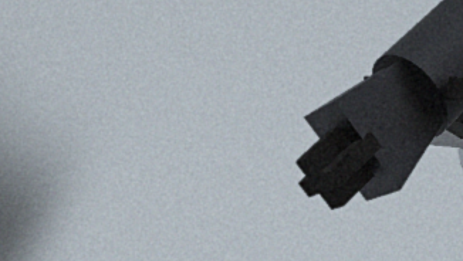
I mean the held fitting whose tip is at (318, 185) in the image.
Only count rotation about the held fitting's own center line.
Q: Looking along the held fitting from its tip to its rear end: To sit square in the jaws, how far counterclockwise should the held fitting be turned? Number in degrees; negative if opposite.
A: -20

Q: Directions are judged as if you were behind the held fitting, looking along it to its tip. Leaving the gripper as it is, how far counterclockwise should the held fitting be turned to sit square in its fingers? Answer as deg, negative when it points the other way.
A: 20

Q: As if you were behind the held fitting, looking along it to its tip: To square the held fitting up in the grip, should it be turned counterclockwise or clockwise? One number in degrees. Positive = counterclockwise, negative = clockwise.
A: 20
